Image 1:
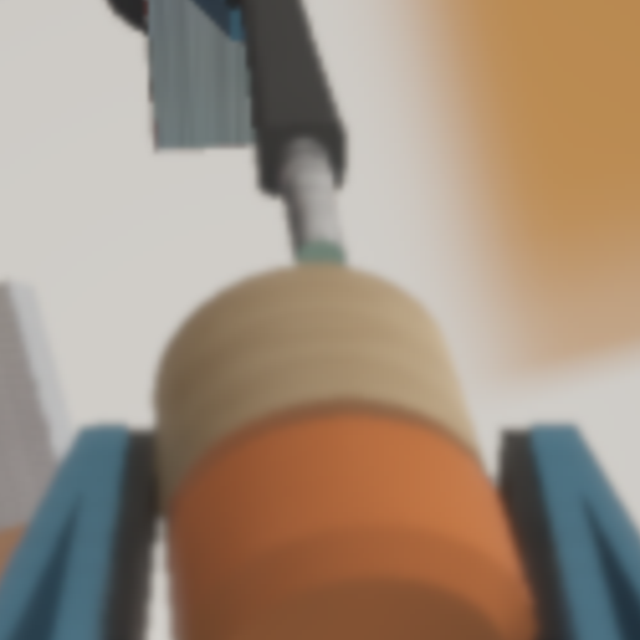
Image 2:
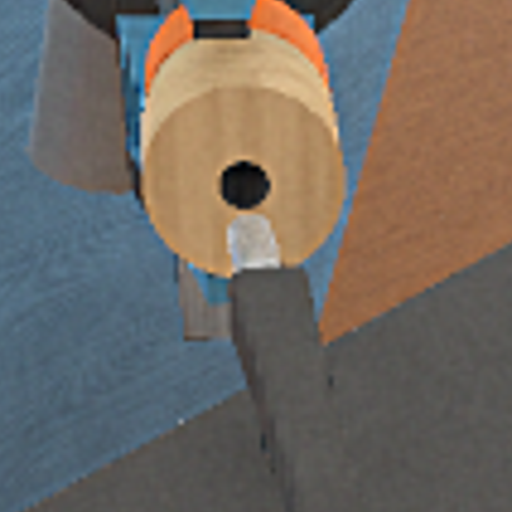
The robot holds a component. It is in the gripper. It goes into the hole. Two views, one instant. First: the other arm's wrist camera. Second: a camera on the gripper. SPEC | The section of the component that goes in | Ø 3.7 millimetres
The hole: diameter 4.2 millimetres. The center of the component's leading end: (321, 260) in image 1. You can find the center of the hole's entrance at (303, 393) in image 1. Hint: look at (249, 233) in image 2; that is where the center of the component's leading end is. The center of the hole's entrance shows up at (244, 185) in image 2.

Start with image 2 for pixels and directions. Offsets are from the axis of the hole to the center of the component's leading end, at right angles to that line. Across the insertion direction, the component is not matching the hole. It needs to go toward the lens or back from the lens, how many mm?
Back from the lens, 2.8 mm.
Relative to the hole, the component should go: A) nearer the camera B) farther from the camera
B
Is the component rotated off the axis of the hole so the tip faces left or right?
left
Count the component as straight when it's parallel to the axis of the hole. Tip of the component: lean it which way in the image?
Right
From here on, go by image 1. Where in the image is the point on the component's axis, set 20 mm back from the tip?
(288, 96)
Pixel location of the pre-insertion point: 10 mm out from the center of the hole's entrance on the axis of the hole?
(285, 300)
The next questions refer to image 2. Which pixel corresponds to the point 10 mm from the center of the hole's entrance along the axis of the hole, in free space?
(248, 240)
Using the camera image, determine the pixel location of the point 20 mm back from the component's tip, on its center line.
(285, 366)
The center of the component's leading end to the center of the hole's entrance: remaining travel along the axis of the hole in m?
0.0145 m
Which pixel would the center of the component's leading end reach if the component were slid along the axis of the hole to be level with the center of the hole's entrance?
(242, 154)
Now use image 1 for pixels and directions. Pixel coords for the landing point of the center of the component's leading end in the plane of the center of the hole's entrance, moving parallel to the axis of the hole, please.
(351, 390)
